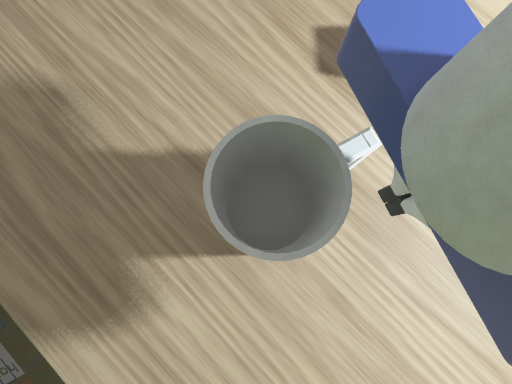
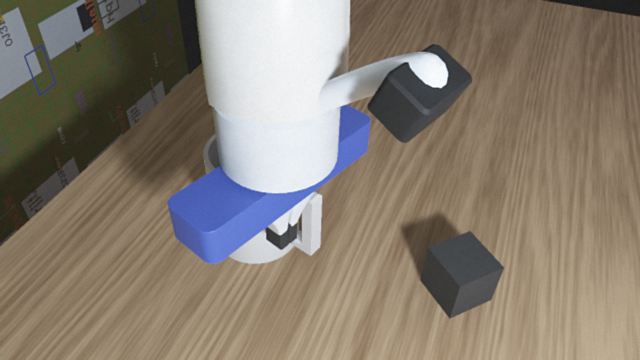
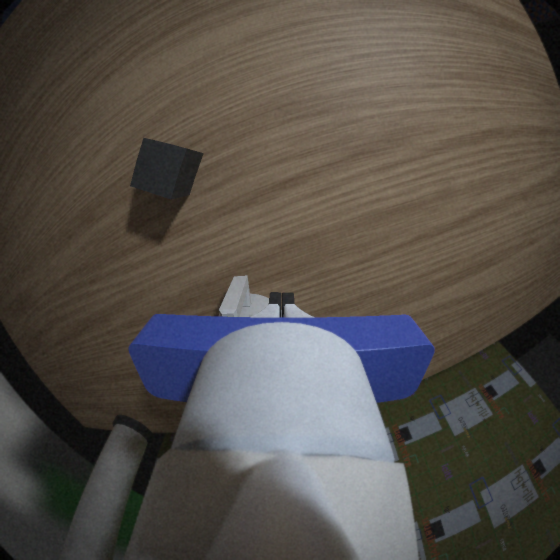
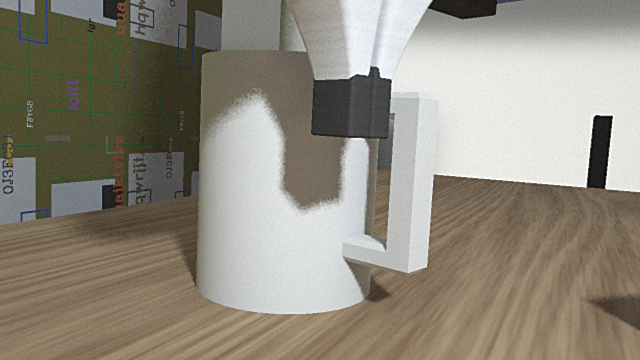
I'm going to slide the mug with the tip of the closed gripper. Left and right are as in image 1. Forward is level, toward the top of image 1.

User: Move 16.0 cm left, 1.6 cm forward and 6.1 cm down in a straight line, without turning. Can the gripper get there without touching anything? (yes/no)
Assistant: no
